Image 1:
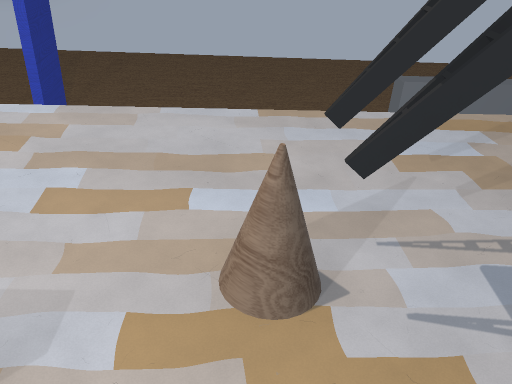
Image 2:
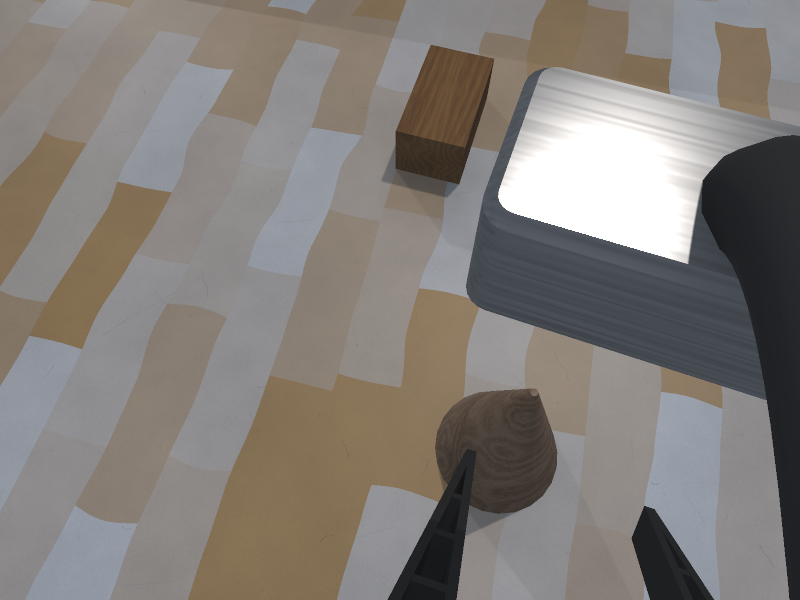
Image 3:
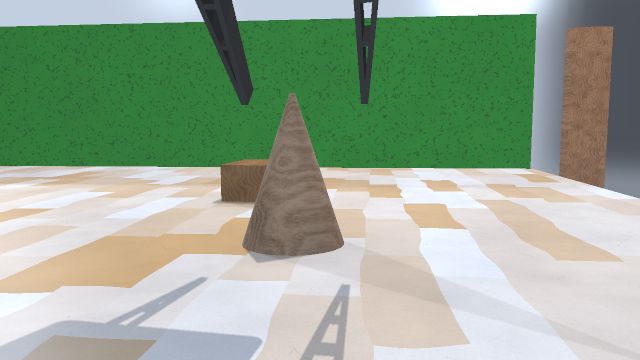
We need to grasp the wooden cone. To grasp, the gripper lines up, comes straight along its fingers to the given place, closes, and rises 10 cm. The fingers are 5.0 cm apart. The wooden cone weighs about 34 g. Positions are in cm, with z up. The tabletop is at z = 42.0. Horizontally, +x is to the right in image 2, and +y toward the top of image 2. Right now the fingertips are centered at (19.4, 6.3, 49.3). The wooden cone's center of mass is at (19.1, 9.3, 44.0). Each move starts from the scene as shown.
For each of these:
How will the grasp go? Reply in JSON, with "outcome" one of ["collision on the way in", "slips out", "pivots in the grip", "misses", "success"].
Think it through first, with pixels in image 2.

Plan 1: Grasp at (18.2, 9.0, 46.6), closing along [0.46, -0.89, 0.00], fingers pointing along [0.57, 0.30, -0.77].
Open fingertips: (455, 370) and (529, 493)
Their height above the table: 4.6 cm
Way in: clear.
The fingers overlap it by 0.4 cm from their tips.
They meet a corner or a slope.
That's too steep for friction to hold.
Answer: {"outcome": "slips out"}

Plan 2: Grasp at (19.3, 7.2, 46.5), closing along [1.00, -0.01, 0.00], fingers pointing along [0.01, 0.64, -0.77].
Open fingertips: (453, 478) and (597, 481)
Their height above the table: 4.5 cm
Way in: clear.
Between the pads: nothing. They close 0.7 cm short of it.
Answer: {"outcome": "misses"}

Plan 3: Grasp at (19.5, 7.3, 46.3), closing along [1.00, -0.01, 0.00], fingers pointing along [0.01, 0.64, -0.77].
Open fingertips: (459, 477) and (603, 480)
Their height above the table: 4.3 cm
Way in: clear.
Between the pads: nothing. They close 0.6 cm short of it.
Answer: {"outcome": "misses"}

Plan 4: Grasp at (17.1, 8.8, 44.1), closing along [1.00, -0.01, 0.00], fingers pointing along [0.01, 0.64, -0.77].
Open fingertips: (389, 448) and (517, 450)
Their height above the table: 2.1 cm
Way in: a finger hits the wooden cone at (527, 459).
Answer: {"outcome": "collision on the way in"}

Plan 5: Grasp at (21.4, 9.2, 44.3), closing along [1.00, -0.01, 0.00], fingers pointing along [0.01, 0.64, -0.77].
Open fingertips: (499, 438) and (626, 440)
Their height above the table: 2.3 cm
Way in: a finger hits the wooden cone at (511, 452).
Answer: {"outcome": "collision on the way in"}

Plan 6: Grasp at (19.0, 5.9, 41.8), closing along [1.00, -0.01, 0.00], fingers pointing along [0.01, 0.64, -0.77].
Open fingertips: (437, 534) and (560, 535)
Their height above the table: -0.2 cm
Way in: a finger hits the table at (437, 557).
Answer: {"outcome": "collision on the way in"}
